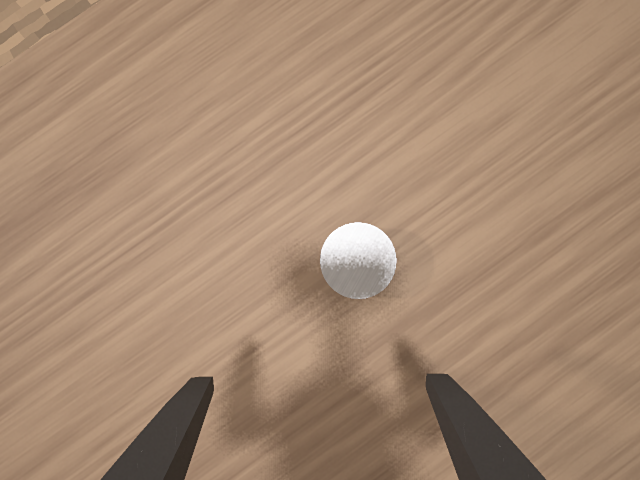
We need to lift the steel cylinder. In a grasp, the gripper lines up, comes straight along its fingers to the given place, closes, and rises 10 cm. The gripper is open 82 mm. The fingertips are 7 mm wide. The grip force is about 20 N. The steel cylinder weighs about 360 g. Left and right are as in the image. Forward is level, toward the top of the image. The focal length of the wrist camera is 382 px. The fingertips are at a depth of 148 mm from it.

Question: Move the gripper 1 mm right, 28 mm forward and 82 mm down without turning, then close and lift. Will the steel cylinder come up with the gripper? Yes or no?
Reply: No
